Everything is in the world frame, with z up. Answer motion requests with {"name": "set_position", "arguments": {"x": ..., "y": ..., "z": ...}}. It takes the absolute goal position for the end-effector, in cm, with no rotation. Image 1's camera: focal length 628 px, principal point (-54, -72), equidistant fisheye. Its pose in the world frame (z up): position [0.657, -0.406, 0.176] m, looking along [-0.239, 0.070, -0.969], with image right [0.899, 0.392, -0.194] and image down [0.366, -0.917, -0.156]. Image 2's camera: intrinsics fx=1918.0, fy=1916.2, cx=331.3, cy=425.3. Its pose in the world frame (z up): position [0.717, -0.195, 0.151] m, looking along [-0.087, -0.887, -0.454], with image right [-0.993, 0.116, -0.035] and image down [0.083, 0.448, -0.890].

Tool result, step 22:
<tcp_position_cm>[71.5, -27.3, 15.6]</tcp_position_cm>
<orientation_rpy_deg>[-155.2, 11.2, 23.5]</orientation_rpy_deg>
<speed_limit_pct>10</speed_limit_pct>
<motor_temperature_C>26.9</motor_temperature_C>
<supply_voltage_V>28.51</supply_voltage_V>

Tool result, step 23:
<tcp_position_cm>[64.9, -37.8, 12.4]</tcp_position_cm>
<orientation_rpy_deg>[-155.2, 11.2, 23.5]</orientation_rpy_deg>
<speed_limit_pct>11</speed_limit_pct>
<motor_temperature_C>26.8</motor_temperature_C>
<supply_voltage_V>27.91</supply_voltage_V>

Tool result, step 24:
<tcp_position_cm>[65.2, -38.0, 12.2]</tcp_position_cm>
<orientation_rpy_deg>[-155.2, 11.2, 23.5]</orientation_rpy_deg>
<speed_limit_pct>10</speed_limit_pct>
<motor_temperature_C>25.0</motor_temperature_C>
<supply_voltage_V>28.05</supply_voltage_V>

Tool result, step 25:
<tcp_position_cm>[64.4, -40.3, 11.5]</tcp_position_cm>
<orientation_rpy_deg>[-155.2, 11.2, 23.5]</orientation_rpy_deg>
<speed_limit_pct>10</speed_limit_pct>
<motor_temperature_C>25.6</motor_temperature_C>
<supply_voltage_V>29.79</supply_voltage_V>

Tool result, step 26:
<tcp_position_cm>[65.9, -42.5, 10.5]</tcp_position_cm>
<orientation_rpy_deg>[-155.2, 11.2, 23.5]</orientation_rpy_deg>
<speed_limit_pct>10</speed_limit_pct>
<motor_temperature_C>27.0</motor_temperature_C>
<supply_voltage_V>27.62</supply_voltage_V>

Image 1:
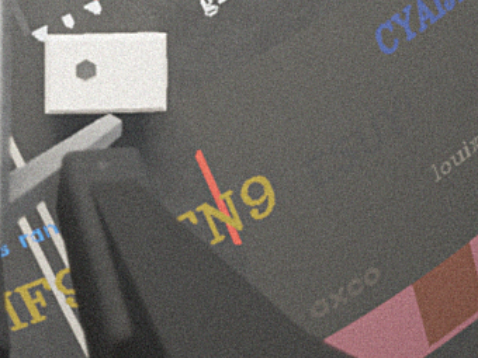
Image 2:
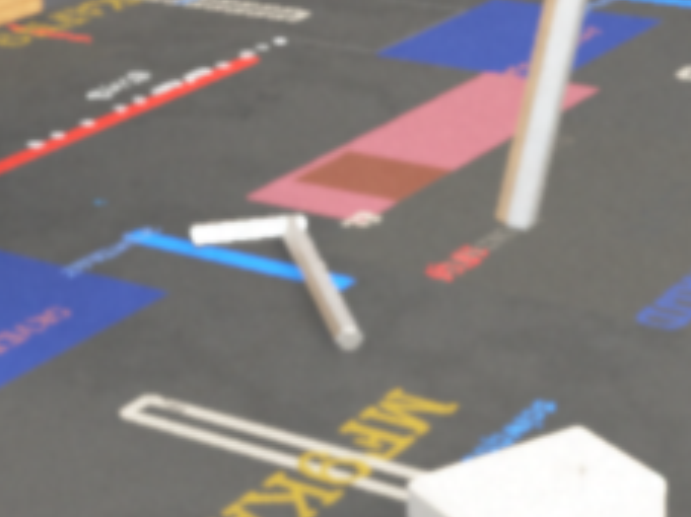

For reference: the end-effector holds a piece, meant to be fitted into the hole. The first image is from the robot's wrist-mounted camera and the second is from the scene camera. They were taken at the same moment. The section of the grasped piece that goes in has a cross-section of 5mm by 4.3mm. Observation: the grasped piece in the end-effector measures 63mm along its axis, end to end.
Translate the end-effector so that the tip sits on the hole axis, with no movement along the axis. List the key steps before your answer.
Now at [65.9, -42.5, 10.5]
Move by [-0.6, 0.6, 0.0]
x: 65.9 - 0.6 = 65.3
y: -42.5 + 0.6 = -41.9
z: 10.5 + 0.0 = 10.5
Final answer: {"name": "set_position", "arguments": {"x": 65.3, "y": -41.9, "z": 10.5}}

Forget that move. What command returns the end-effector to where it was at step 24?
{"name": "set_position", "arguments": {"x": 65.2, "y": -38.0, "z": 12.2}}
